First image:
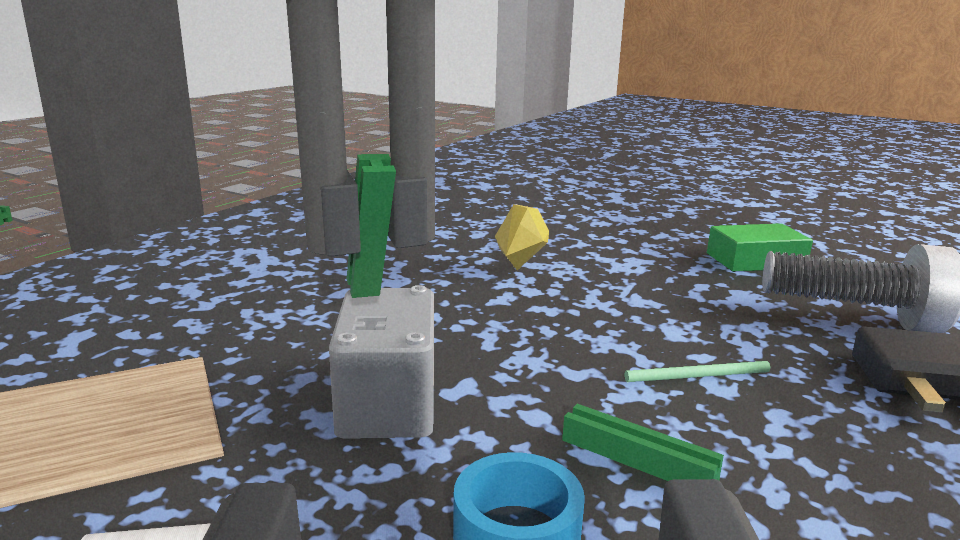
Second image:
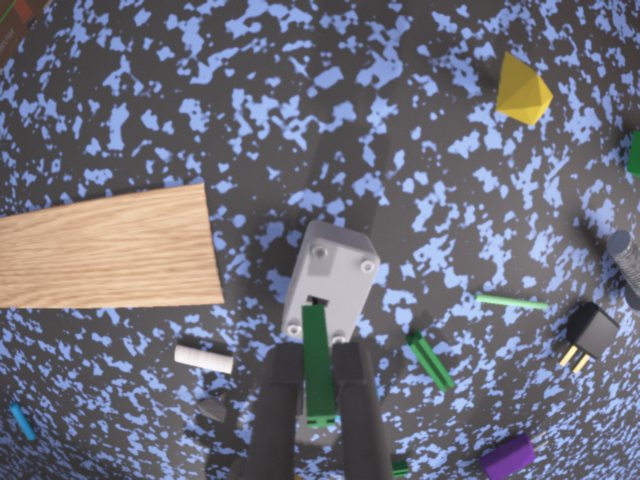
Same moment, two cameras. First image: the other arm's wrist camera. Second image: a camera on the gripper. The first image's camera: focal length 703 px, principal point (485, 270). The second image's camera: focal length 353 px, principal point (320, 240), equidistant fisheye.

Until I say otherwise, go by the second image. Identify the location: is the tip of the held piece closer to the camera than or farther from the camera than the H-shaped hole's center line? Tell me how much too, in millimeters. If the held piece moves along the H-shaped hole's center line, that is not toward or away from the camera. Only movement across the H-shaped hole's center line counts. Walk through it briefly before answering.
The second image: tip at (312, 312), H-shaped hole at (315, 307)
The first image: tip at (363, 287), H-shaped hole at (370, 322)
Let g be the gap along the axis, d the offset away from the second image's camera, and s the offset to the right in the second image
s ≈ -1.1 mm
In the second image it looks 2.2 mm out along the axis: 0.47 g + 0.88 d + 0.01 s = 2.2
In the first image it looks 11.7 mm out along the axis: 0.9 g - 0.42 d + 0.09 s = 11.7
Solving: g = 11.4 mm, d = -3.6 mm
Answer: closer, 3.6 mm
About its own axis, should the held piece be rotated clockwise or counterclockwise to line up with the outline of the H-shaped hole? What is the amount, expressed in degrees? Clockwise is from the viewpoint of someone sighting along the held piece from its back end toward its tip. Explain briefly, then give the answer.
Across its tip, its midline runs from (301, 312) to (324, 311)
Matched to the H-shaped hole, that would run from (301, 310) to (323, 314)
So it's rolled about 18° counterclockwise
Answer: clockwise, 18°
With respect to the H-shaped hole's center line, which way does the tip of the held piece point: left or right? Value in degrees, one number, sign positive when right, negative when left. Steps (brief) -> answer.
Tip at (312, 312)
30 mm back along its center line: (317, 375)
If it were straight, that would be at (313, 355)
The difference has a component of 3.1 px right
At about 2.92 px/mm, that's 3.1 / 2.92 = 1.1 mm
Its back end leans asin(1.1 / 30) = 2° that way, so its tip points left
Answer: -2
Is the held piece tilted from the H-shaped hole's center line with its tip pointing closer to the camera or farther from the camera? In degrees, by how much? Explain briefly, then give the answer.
Tip at (312, 312)
30 mm back along its center line: (317, 375)
If it were straight, that would be at (313, 355)
The difference has a component of 23.8 px farther from the camera
At about 2.27 px/mm, that's 23.8 / 2.27 = 10.5 mm
Its back end leans asin(10.5 / 30) = 20° that way, so its tip points closer to the camera
Answer: closer, 20°
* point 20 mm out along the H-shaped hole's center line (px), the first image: (368, 266)
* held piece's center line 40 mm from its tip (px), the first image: (374, 186)
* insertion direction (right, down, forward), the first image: [-0.03, 0.93, 0.36]
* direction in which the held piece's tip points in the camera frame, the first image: [-0.19, 0.75, 0.63]
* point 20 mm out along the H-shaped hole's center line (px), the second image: (316, 330)
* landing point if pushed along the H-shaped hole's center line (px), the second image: (312, 299)
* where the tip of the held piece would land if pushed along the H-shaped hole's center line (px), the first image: (364, 318)
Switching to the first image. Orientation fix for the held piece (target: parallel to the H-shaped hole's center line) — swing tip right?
yes
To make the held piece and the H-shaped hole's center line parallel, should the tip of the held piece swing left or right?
right
